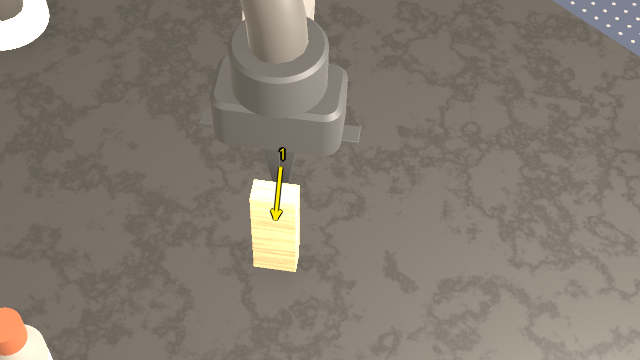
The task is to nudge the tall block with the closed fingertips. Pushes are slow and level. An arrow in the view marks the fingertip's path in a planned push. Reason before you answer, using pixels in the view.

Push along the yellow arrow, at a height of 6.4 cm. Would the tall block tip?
Center of mass: (275, 227)
Path: (280, 168) to (275, 218)
The push is 6.4 cm up, and the edge of the base is 1.0 cm past the center of mass.
Tipping takes table friction over about 0.2, and most tables have more.
Answer: Yes
